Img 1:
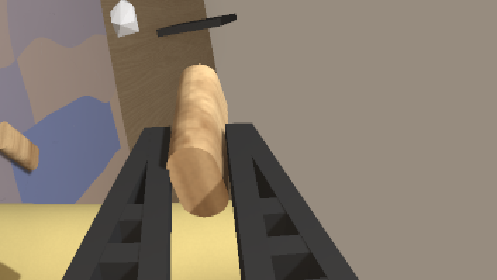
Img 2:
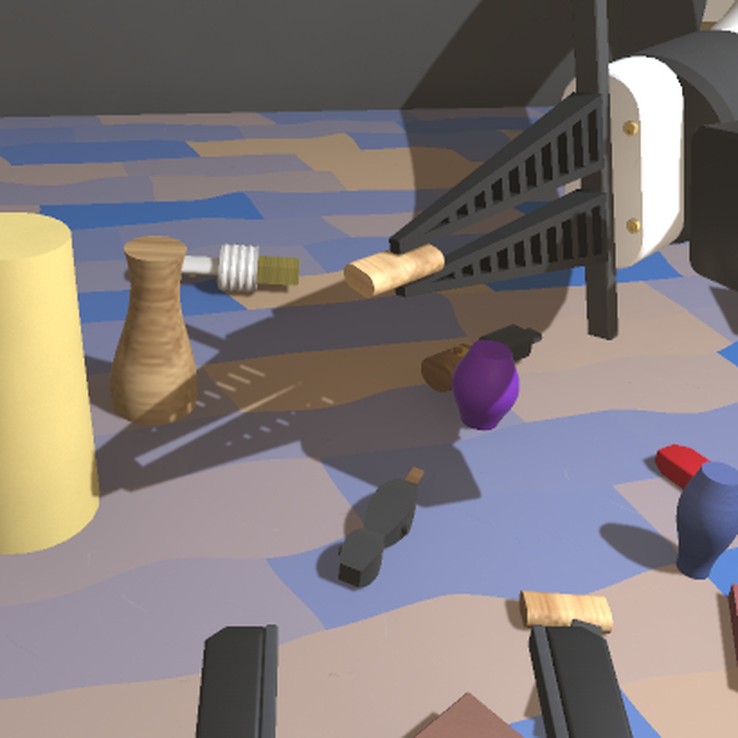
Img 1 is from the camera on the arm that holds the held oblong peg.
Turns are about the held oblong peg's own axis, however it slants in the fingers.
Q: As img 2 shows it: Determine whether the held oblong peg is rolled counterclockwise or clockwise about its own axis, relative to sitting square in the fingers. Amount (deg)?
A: Clockwise, 15.5°
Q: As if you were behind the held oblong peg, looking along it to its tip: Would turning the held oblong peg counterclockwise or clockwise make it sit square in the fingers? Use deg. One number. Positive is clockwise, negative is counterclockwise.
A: 15.5
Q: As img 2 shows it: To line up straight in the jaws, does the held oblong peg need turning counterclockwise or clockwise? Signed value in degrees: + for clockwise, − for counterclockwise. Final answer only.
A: -15.5
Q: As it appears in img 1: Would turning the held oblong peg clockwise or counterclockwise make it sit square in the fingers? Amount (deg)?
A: Clockwise, 15.5°
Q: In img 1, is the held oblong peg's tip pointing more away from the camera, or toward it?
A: Away
